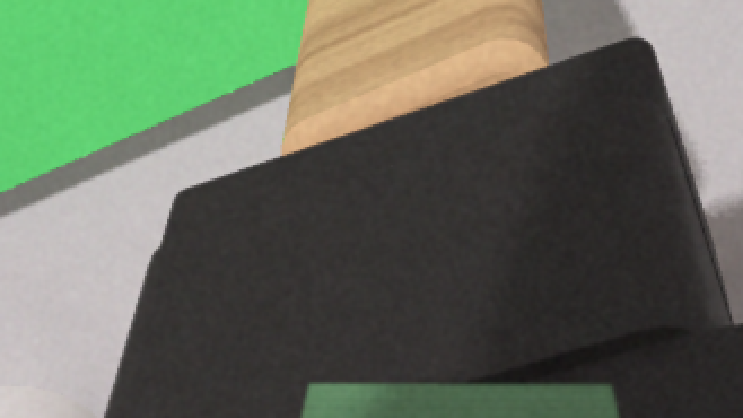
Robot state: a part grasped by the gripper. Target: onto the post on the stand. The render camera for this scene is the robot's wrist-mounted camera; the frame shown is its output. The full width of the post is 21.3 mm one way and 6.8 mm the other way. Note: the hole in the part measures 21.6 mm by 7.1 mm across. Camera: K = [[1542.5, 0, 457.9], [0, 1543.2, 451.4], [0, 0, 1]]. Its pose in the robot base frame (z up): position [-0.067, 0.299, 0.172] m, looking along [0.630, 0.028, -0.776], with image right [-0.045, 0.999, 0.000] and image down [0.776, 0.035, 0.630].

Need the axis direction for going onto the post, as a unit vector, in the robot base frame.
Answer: [0.00, 0.00, -1.00]
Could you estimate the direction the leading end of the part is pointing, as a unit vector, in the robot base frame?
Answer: [0.00, 0.00, -1.00]
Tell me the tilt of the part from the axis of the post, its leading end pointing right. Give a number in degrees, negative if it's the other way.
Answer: 0
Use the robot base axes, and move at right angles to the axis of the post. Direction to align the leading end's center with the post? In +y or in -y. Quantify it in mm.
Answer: -y, 2.6 mm
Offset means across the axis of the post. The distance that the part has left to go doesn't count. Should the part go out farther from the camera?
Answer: Yes
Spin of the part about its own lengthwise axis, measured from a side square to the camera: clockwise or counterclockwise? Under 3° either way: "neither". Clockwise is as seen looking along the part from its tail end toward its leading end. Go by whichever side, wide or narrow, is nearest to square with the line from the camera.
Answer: counterclockwise
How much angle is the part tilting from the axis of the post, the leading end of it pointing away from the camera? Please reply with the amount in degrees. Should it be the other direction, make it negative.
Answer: 0
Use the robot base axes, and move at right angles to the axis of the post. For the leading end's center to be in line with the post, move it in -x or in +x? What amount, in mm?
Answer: +x, 1.4 mm
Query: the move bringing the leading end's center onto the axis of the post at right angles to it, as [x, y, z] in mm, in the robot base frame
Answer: [1.4, -2.6, 0.0]
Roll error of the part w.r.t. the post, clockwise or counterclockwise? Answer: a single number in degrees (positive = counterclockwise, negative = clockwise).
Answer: -4
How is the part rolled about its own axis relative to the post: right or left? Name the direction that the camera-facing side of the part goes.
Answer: right
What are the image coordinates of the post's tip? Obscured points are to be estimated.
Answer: [412, 131]
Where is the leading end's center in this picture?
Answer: [447, 228]
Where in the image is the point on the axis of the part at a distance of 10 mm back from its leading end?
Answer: [446, 315]
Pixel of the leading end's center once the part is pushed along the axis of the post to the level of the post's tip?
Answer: [448, 115]
